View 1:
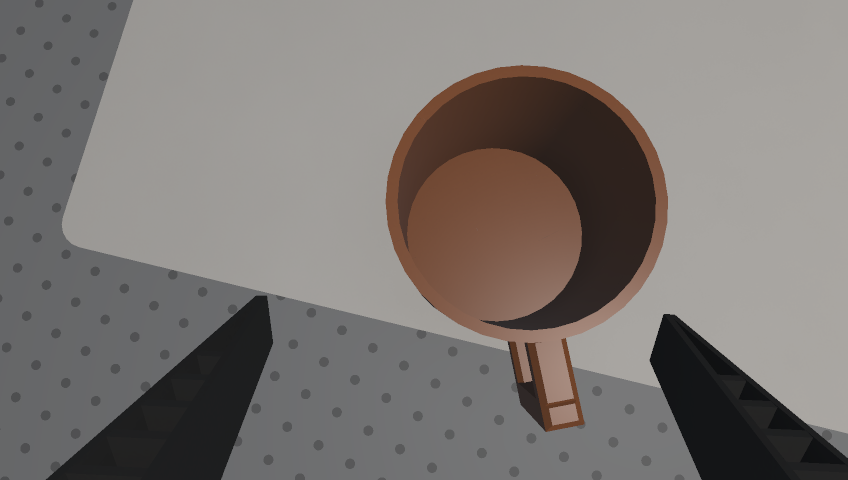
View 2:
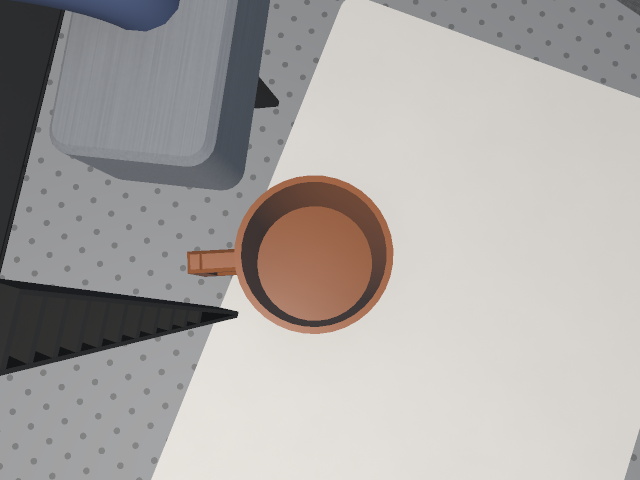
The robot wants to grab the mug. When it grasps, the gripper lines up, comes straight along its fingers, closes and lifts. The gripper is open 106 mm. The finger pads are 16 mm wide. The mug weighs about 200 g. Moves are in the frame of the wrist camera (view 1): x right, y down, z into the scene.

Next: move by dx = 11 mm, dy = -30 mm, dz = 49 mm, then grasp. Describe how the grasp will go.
It's held firmly, and lifts cleanly.

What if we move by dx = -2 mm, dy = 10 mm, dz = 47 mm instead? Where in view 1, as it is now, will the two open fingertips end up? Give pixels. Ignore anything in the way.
(302, 328) and (592, 341)
